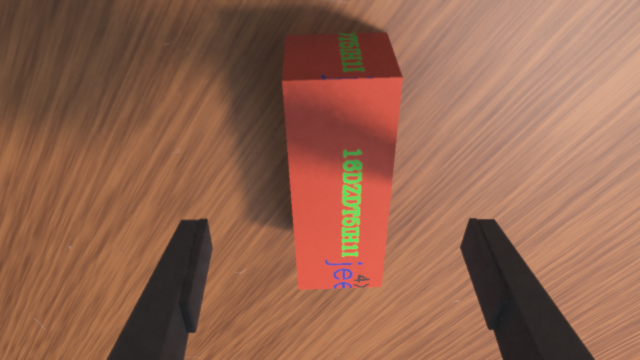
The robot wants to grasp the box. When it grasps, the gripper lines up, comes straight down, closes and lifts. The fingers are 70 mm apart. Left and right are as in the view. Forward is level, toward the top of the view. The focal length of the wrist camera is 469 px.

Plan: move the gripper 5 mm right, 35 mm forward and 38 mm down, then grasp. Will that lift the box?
Yes

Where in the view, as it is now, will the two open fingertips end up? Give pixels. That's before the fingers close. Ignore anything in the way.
(229, 53) and (468, 56)
